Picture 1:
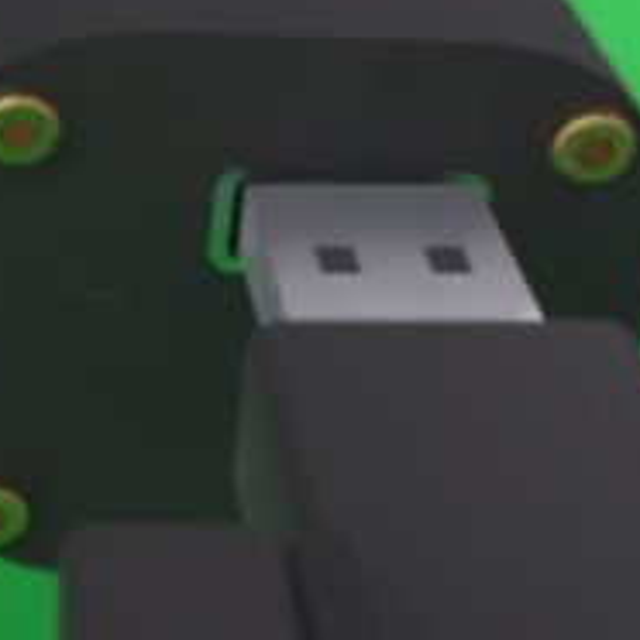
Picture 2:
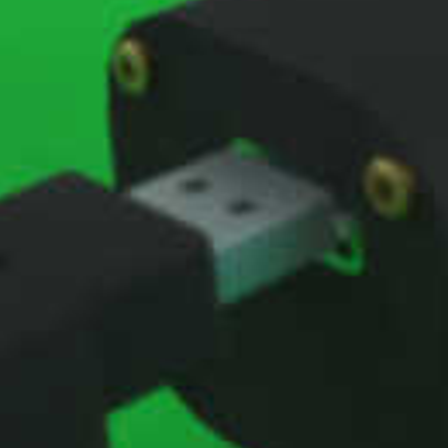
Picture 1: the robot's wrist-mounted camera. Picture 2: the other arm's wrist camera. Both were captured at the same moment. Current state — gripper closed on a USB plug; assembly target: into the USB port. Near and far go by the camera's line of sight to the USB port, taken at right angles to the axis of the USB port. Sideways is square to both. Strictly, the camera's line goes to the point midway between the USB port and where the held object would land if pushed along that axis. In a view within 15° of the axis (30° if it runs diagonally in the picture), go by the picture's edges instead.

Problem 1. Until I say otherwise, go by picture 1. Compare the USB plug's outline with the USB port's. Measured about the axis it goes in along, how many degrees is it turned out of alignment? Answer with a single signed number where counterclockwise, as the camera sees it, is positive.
+2.1 degrees

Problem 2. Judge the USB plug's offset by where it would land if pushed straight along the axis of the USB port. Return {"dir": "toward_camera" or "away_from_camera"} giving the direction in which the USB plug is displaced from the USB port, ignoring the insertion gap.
{"dir": "toward_camera"}

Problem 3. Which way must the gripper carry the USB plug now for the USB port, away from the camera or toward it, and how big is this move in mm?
Away from the camera, 1.1 mm.

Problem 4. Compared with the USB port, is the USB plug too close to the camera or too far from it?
Too close
